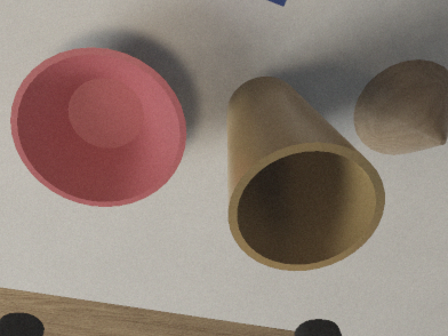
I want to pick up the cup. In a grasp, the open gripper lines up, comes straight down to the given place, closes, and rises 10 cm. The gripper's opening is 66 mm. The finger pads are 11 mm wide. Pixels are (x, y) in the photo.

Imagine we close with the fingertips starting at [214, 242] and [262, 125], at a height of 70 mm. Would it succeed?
No
